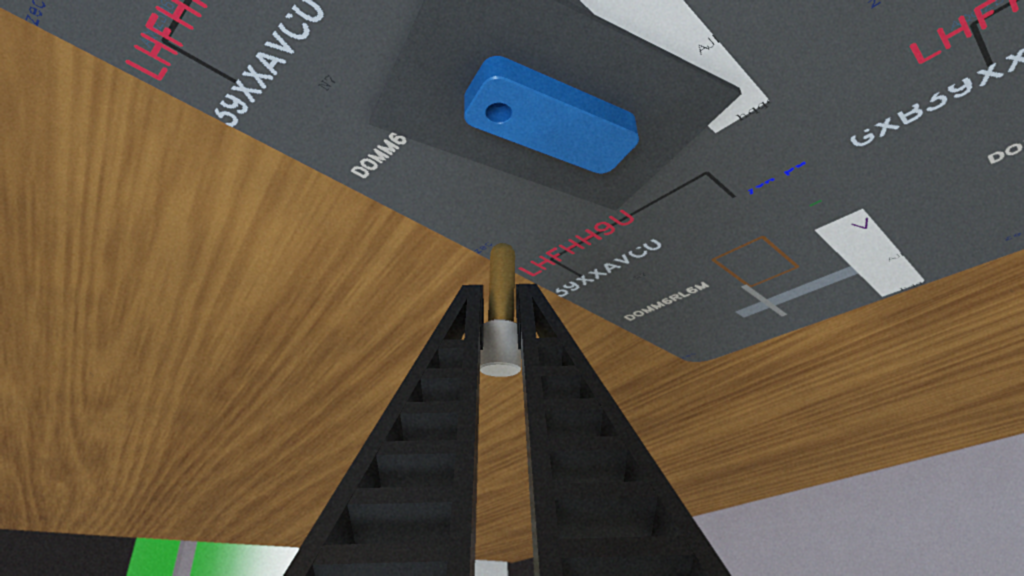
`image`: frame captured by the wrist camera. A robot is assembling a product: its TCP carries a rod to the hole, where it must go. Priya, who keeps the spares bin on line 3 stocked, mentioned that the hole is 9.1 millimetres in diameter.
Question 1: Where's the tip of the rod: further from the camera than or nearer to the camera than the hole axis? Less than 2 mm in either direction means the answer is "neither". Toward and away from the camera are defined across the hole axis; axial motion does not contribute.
nearer

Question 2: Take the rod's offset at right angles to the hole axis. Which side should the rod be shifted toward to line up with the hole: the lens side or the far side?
the far side

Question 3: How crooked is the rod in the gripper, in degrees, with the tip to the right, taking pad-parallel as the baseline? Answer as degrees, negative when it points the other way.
2.4

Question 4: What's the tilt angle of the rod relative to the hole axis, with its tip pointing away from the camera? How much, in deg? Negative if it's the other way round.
-5.9

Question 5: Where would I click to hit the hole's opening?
[498, 113]

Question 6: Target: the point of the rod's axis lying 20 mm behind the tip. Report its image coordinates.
[501, 310]

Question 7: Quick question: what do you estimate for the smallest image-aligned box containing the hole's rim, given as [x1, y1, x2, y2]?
[485, 103, 511, 123]

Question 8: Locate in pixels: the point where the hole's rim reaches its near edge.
[498, 103]

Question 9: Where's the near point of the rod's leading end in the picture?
[503, 241]

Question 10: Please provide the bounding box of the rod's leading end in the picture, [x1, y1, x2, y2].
[497, 241, 508, 247]

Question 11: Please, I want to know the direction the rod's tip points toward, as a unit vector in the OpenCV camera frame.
[0.02, -0.90, 0.43]

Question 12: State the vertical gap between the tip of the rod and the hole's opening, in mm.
62.3

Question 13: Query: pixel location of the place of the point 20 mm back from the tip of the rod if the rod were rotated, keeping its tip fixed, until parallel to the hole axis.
[504, 306]

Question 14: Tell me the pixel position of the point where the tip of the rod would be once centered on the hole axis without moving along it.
[501, 263]

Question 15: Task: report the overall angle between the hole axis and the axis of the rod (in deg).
6.4
